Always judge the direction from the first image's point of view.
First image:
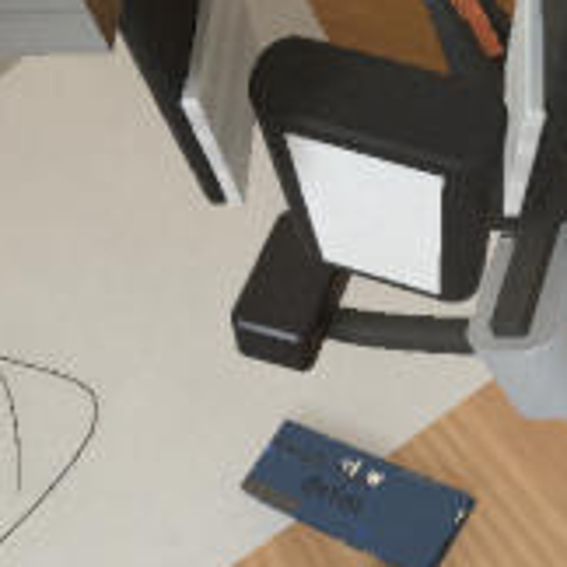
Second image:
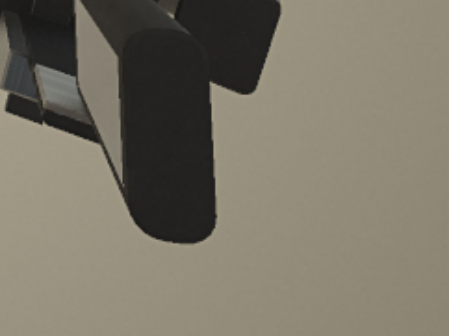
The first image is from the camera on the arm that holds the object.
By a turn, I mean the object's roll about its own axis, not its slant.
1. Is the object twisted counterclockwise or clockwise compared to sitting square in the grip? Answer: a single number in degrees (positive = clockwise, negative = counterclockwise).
15.4

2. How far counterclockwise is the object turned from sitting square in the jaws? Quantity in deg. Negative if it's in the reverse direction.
-15.4
